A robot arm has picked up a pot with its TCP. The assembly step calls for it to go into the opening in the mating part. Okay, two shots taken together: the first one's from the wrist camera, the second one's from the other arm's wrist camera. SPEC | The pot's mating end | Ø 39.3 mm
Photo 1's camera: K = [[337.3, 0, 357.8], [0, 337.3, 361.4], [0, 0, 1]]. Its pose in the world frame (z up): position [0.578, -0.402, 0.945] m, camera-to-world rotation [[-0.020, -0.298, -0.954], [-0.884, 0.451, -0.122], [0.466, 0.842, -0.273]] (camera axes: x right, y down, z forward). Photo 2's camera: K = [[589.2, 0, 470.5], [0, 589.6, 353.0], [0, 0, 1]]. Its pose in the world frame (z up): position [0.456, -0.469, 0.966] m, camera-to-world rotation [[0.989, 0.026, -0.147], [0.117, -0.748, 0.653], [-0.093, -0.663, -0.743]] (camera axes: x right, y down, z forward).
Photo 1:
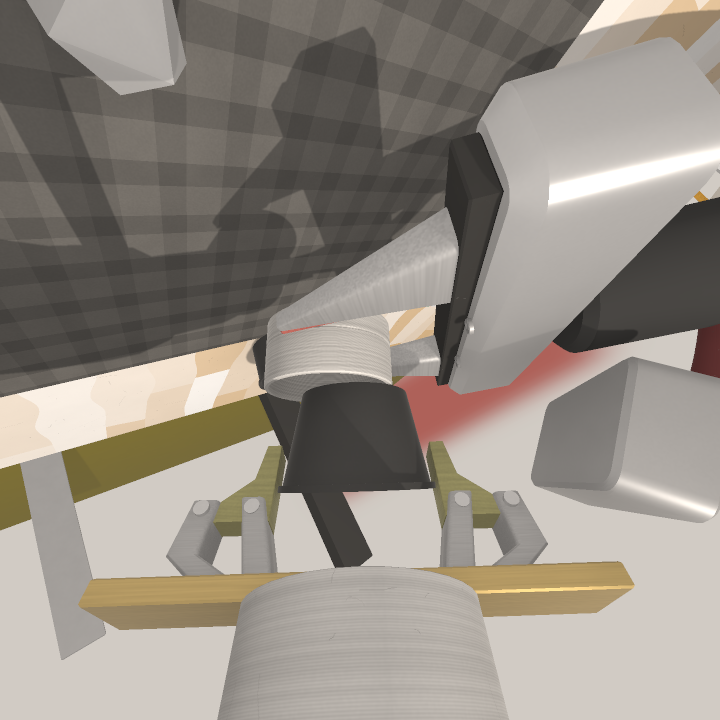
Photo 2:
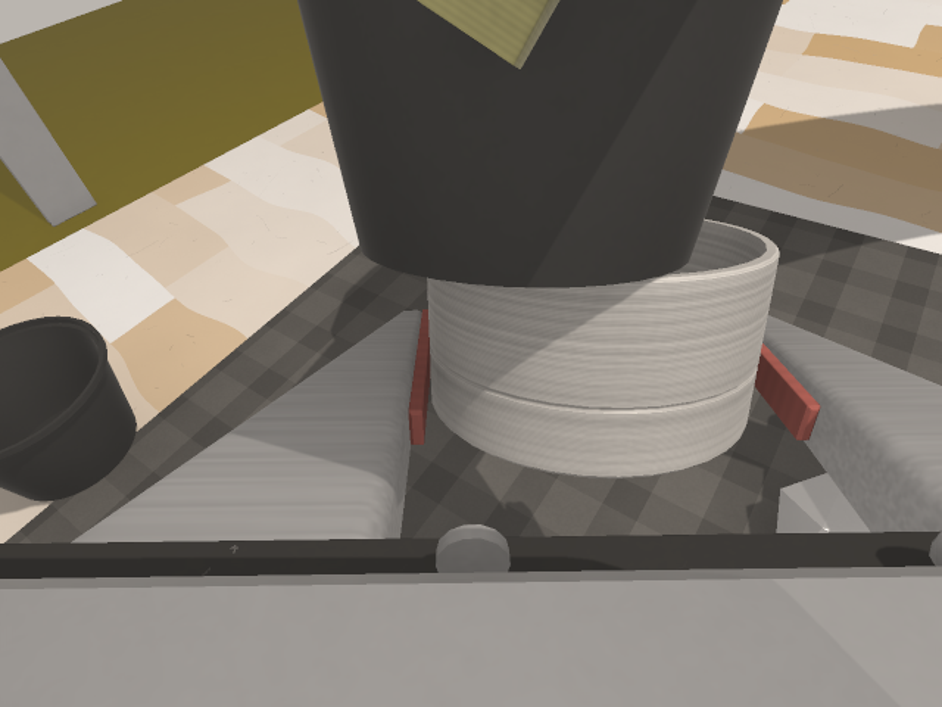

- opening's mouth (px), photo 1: (329, 390)
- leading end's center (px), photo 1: (354, 396)
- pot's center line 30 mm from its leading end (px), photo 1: (356, 479)
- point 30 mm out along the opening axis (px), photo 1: (329, 478)
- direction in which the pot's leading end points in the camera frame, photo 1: [-0.03, -0.94, 0.34]
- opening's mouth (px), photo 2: (593, 234)
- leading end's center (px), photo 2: (522, 242)
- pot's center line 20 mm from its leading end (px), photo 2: (530, 61)
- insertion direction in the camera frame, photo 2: [0.01, 0.92, 0.38]
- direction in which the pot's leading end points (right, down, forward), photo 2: [-0.01, 0.92, 0.38]
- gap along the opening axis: 1 mm
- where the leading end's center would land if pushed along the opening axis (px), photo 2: (522, 247)
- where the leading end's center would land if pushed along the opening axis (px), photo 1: (354, 395)
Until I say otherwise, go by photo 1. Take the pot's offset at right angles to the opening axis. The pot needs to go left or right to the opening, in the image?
Left
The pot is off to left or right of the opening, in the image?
Right
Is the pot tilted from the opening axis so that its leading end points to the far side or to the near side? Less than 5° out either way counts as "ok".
ok
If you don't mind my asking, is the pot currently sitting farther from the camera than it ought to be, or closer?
farther
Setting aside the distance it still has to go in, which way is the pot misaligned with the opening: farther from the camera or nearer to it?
Farther
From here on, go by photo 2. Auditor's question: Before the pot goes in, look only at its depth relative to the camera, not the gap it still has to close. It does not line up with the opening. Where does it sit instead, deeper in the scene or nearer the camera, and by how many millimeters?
Nearer the camera, 9 mm
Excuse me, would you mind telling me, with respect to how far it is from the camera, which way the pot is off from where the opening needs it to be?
Too near the camera
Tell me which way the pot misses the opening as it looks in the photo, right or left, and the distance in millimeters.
Left, 9 millimeters
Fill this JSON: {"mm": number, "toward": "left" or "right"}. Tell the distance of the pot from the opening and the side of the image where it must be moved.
{"mm": 9, "toward": "right"}
